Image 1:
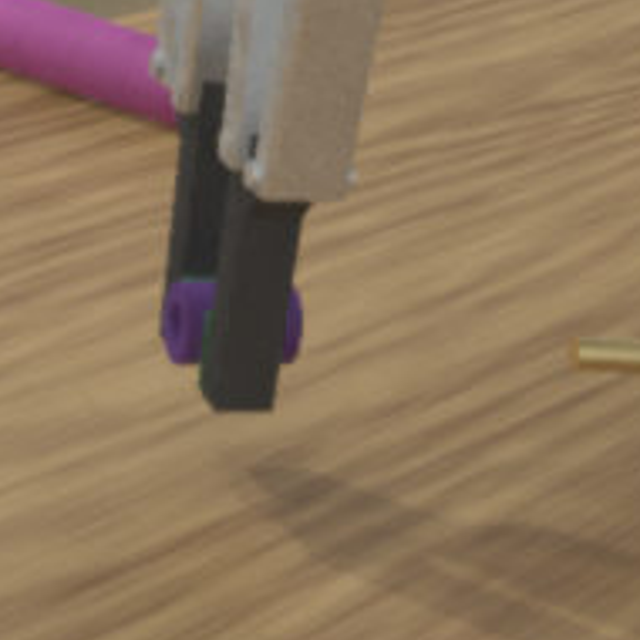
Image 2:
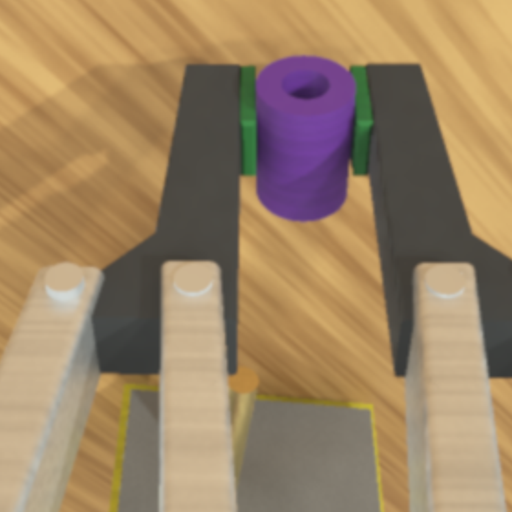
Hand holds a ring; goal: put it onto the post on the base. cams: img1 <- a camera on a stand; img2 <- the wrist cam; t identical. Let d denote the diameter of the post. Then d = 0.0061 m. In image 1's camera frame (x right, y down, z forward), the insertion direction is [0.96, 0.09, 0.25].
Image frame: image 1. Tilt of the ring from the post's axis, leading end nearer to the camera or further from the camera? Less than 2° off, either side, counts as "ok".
Further
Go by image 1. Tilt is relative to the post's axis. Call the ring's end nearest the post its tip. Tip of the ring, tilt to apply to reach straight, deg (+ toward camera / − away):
6°
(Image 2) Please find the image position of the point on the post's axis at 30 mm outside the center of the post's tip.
[262, 274]
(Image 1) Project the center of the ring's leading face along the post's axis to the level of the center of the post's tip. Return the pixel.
[570, 339]
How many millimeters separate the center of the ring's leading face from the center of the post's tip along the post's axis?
52 mm
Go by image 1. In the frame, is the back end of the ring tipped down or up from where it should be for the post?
down
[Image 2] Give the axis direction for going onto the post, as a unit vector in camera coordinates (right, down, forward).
[-0.09, 0.77, 0.63]
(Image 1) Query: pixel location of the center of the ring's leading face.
[290, 323]
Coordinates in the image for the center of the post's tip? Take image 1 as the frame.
[574, 353]
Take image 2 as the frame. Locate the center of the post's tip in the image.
[242, 379]
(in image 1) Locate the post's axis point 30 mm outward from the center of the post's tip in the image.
[412, 344]
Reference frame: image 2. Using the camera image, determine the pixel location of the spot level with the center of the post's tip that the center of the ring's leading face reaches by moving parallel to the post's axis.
[261, 387]
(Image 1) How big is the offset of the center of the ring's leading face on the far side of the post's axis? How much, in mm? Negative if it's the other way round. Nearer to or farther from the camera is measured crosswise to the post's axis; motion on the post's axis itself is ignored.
3
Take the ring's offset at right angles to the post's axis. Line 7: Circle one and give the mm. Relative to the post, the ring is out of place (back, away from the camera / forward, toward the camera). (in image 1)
Back, away from the camera, 3 mm
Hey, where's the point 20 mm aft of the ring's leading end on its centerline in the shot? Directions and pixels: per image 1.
[181, 323]
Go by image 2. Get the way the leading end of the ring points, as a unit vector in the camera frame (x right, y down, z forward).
[0.03, 0.78, 0.63]
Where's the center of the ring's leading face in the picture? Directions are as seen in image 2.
[301, 190]
